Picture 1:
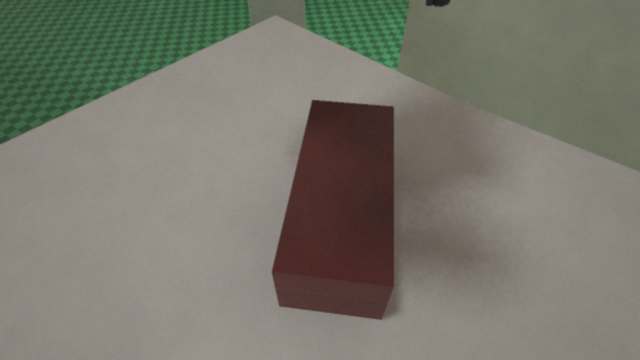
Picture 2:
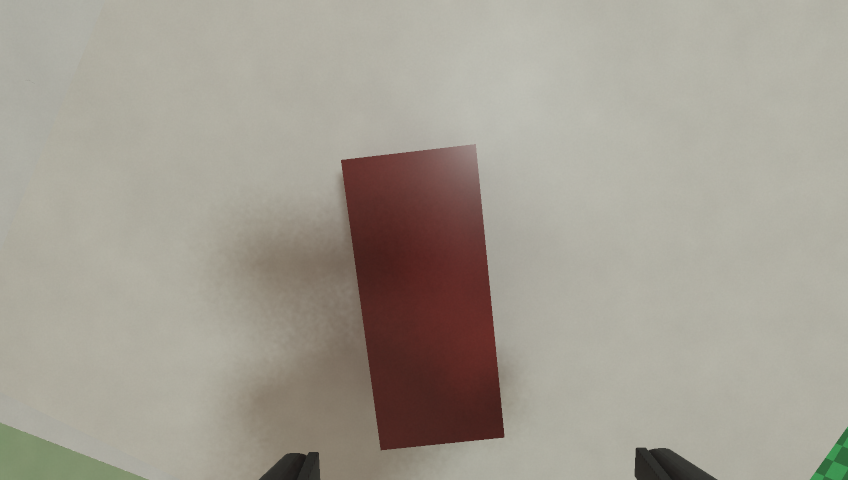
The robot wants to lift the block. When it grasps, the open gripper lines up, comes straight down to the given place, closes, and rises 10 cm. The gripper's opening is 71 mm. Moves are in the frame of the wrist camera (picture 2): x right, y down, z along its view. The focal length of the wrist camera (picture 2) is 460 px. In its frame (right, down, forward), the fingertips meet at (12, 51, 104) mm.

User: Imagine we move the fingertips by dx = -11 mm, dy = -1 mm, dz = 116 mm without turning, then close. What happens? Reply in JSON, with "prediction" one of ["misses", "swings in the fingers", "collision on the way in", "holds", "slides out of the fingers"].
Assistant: {"prediction": "holds"}
